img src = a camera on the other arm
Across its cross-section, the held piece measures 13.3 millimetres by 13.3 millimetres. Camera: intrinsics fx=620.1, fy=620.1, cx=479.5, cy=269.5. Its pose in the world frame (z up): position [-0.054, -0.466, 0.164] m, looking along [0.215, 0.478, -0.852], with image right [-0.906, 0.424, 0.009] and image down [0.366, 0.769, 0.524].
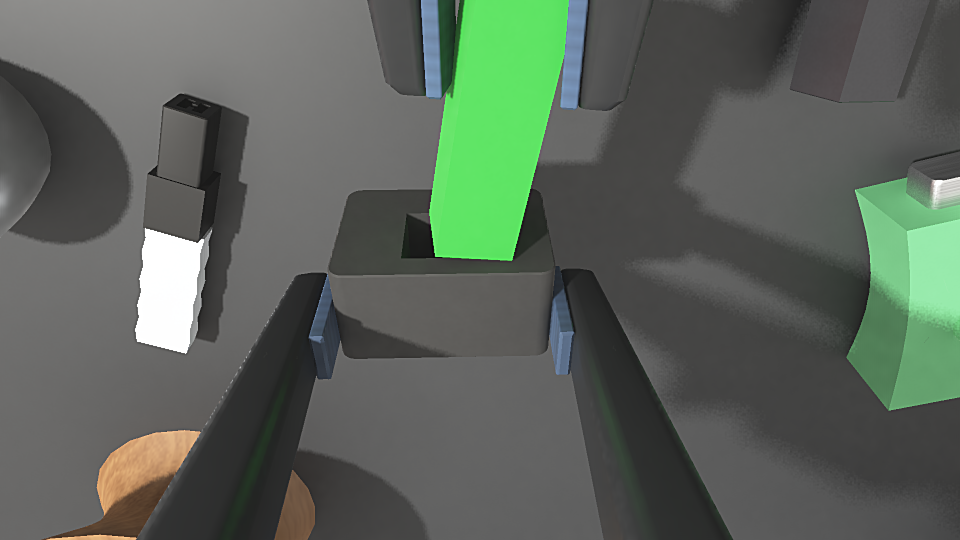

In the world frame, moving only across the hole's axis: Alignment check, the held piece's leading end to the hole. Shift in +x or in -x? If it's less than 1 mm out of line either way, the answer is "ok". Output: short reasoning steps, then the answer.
Move right ≈ -4.5 mm, along [-0.91, 0.42, -0.04]
Move away from the camera ≈ 3.1 mm, along [-0.01, -0.11, -0.99]
x: -4.5 × -0.91 + 3.1 × -0.01 = 4.1 mm
Final answer: +x
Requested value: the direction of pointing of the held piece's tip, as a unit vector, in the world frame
[0.57, 0.82, -0.11]
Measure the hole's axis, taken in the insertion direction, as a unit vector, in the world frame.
[0.42, 0.90, -0.11]
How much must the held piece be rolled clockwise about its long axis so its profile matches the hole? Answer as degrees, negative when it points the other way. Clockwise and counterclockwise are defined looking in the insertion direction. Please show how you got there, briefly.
Across its tip, its midline runs from (431, 235) to (505, 239)
Matched to the hole, that would run from (431, 232) to (505, 241)
So it's rolled about 7° counterclockwise
Final answer: 7
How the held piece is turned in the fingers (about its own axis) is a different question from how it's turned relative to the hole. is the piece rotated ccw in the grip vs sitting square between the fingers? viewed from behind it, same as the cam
yes
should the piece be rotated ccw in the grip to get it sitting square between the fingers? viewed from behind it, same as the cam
no
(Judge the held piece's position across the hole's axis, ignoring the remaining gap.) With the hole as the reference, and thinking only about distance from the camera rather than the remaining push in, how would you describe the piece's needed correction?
Further from the camera
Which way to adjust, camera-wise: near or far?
Far.
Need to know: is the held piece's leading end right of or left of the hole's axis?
right
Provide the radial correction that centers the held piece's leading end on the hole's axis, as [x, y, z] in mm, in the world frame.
[4.1, -2.2, -2.9]
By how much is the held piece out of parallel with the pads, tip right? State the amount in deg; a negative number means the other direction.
-10
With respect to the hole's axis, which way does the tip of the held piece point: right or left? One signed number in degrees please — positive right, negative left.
-10
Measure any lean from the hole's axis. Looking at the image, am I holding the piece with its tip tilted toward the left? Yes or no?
Yes
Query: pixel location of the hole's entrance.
(443, 234)
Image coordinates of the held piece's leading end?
(469, 237)
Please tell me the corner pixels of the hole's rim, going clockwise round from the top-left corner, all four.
(406, 213), (482, 212), (484, 257), (400, 258)
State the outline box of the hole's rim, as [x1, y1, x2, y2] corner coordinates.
[400, 212, 484, 258]
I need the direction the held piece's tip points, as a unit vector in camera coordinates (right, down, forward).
[-0.17, 0.78, 0.60]
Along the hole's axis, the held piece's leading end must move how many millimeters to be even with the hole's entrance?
1.4 mm
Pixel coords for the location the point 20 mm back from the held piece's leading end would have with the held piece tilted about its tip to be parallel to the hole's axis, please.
(467, 133)
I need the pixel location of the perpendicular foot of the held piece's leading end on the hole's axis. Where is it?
(443, 228)
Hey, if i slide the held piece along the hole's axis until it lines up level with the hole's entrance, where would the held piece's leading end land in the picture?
(469, 243)
